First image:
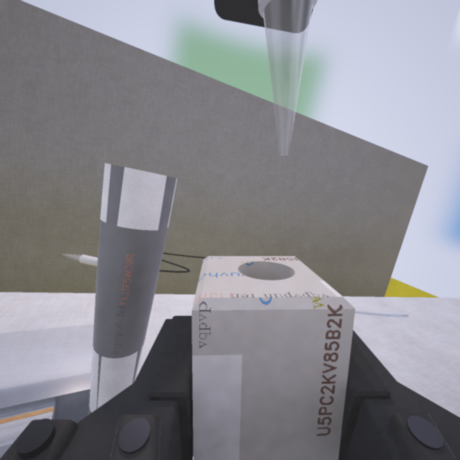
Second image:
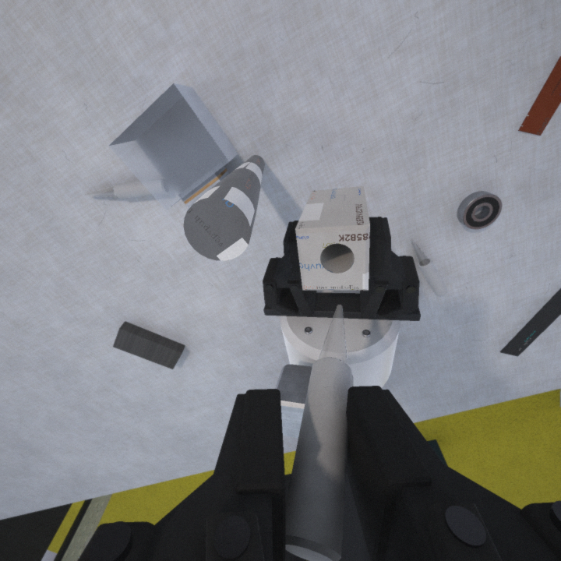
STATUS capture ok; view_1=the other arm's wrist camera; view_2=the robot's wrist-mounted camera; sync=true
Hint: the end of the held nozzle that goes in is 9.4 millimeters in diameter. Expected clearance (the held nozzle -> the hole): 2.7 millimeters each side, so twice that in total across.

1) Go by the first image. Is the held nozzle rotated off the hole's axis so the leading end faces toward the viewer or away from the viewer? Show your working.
If it were straight, the held nozzle would be seen about 99° from end-on
It's seen about 94° from end-on
Its tail end leans 99 - 94 = 5° toward the viewer, so its leading end points away from the viewer
=> Away

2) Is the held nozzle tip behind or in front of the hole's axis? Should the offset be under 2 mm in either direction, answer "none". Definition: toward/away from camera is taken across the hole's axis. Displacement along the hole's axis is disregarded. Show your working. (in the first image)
The first image: leading end at [284, 154], hole at [265, 269]
The second image: leading end at [339, 306], hole at [337, 258]
Let g be the gap along the axis, d the offset away from the first image's camera, and s the offset to the right in the first image
s ≈ 3.0 mm
In the first image it looks 25.6 mm out along the axis: 0.95 g + 0.32 d - 0.01 s = 25.6
In the second image it looks 17.2 mm out along the axis: 0.46 g - 0.88 d + 0.12 s = 17.2
Solving: g = 28.4 mm, d = -4.3 mm
=> In front

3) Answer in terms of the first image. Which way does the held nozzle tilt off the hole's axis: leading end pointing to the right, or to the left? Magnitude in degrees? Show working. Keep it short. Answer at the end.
Leading end at [284, 154]
20 mm back along its center line: [286, 51]
If it were straight, that would be at [289, 55]
The difference has a component of 3.4 px to the left
At about 5.0 px/mm, that's 3.4 / 5.0 = 0.7 mm
Its tail end leans asin(0.7 / 20) = 2° that way, so its leading end points to the right
=> Right, 2°

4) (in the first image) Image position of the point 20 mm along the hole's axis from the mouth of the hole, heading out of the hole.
[269, 193]

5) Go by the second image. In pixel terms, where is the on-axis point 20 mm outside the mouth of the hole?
[334, 283]

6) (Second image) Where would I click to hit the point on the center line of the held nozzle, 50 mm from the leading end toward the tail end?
[321, 452]

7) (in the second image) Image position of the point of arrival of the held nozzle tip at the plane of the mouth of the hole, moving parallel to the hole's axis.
[341, 268]

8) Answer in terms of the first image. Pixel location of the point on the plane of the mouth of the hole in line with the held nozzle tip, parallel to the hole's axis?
[277, 276]

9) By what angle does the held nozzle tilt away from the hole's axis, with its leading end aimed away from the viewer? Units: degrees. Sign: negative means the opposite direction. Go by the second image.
-4

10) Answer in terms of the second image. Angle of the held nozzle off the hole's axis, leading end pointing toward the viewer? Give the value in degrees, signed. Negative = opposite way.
4
